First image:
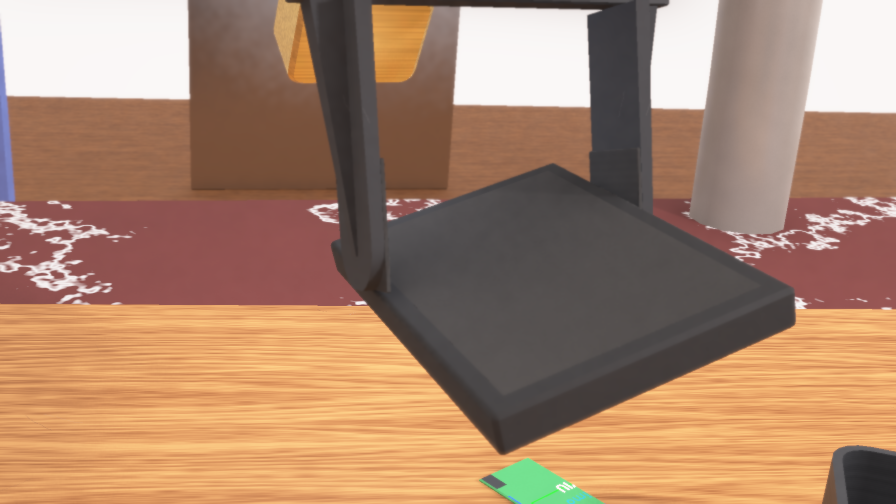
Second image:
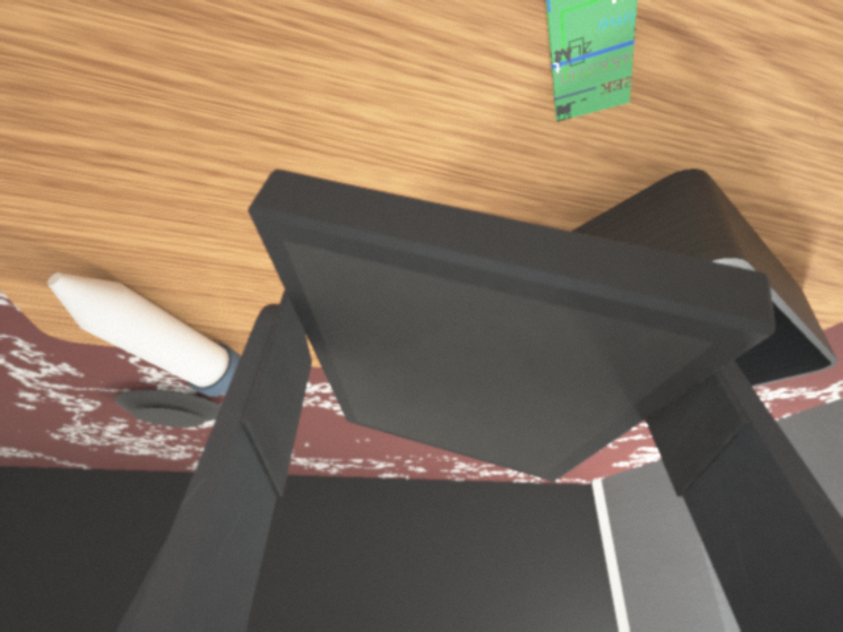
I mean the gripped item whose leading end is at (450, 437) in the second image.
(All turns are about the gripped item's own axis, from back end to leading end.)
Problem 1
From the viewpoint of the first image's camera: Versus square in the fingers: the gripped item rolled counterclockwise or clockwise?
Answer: counterclockwise
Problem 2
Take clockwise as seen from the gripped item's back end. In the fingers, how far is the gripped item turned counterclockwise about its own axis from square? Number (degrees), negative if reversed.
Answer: -16
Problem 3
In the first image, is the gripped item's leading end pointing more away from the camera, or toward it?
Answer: toward
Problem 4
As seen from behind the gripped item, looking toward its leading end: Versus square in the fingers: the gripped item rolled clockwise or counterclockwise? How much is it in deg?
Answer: clockwise, 16°
